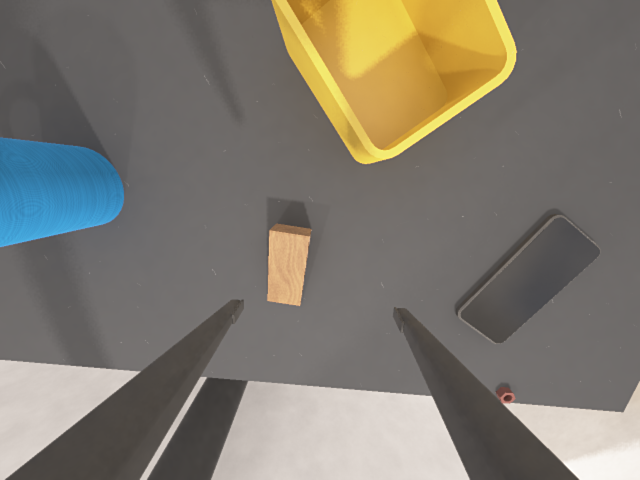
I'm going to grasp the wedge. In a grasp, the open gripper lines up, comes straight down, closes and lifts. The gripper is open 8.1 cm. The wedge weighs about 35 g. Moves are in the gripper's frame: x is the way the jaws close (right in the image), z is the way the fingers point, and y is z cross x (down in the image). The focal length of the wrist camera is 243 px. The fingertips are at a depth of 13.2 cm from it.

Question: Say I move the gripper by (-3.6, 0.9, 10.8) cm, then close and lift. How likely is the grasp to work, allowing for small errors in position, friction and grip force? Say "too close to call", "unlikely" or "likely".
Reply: too close to call
